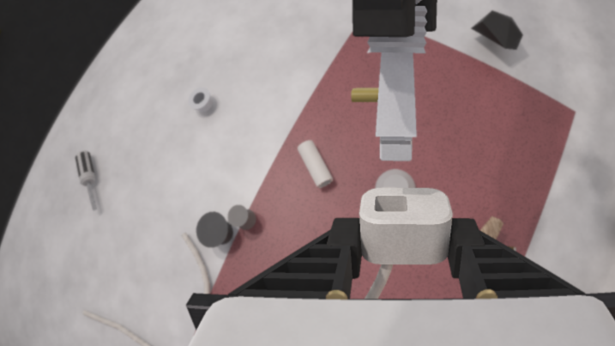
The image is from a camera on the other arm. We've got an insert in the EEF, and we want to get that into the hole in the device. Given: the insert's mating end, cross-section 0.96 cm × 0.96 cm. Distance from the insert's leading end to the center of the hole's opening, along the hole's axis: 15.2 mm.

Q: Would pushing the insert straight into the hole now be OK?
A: Not yet. Shift the insert 2 mm to the left and 4 mm nearer to the camera. Then guide it straight in.
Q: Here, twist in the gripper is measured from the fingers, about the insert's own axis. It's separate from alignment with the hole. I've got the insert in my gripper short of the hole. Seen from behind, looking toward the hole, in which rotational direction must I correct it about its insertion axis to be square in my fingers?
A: Clockwise
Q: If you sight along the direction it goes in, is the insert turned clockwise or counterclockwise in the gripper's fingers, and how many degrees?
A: Counterclockwise, 14 degrees
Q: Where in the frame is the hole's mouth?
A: [390, 203]
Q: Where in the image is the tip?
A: [396, 155]
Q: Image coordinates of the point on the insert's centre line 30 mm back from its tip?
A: [397, 59]
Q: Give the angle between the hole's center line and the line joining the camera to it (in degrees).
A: 61°
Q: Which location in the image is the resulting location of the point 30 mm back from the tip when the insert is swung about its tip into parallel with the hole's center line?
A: [397, 59]
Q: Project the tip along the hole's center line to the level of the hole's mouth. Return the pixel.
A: [395, 197]
